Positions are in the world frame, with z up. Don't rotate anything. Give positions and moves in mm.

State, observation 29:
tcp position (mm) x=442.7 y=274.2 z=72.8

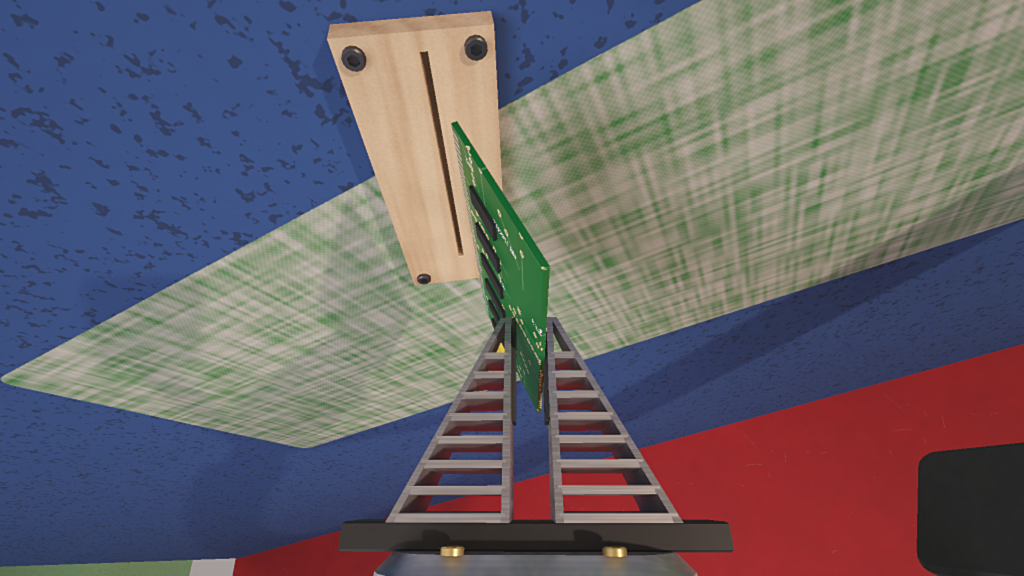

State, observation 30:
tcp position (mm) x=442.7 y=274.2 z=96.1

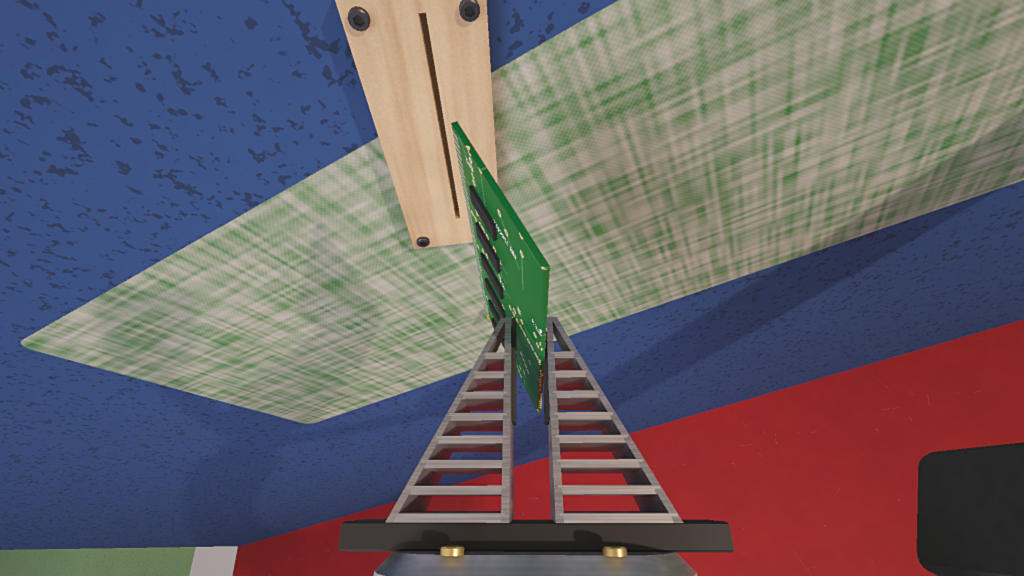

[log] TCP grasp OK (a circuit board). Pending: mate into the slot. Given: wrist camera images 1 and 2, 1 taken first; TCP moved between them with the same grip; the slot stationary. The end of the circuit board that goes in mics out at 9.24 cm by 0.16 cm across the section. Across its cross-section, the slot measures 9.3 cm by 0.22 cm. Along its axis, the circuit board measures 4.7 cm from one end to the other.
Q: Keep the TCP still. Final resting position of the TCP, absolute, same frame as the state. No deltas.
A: x=442.7 y=274.2 z=96.1
